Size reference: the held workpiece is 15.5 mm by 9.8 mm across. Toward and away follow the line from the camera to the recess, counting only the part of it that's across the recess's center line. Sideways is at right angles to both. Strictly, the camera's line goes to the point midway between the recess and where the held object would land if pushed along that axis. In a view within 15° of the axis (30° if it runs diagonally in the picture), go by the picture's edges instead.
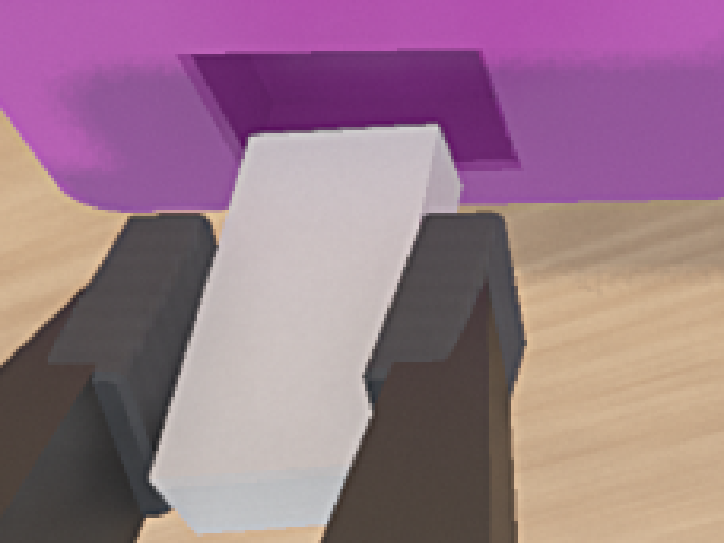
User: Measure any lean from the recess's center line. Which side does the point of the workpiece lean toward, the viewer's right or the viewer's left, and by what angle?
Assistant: The viewer's left, 2.3°

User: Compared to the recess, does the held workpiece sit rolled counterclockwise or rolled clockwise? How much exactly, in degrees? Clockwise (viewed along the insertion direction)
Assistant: 0.0°

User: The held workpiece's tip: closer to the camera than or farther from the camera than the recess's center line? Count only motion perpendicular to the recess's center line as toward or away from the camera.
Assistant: Farther

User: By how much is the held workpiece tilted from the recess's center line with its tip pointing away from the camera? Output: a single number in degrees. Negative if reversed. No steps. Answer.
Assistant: 1.0
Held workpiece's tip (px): (360, 156)
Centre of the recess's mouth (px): (357, 115)
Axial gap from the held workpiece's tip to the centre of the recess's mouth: 1.9 mm
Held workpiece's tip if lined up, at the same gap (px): (352, 135)
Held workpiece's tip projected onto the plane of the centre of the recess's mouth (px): (365, 136)
